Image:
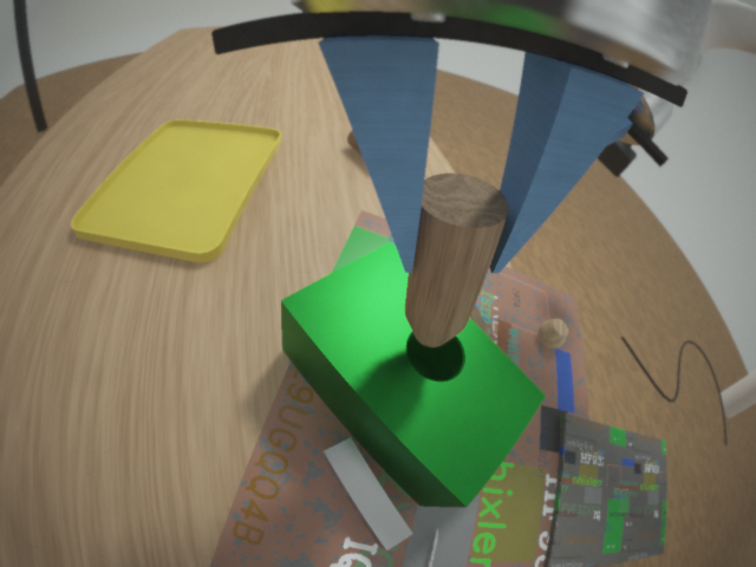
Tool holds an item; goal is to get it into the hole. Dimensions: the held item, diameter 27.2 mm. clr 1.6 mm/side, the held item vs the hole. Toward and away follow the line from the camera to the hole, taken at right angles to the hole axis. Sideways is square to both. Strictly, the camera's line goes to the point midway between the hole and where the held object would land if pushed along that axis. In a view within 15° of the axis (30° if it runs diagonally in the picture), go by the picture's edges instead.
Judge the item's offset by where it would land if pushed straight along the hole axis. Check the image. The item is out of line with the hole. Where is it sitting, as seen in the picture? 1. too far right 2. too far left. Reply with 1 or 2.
2
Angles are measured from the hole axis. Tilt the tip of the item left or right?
Left
